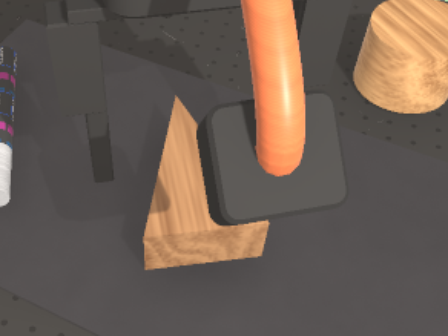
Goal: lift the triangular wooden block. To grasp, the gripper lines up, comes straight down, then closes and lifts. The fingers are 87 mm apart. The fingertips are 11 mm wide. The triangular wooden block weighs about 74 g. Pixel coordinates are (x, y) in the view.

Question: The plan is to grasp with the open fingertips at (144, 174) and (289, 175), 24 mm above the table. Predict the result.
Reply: It's held firmly, and lifts cleanly.
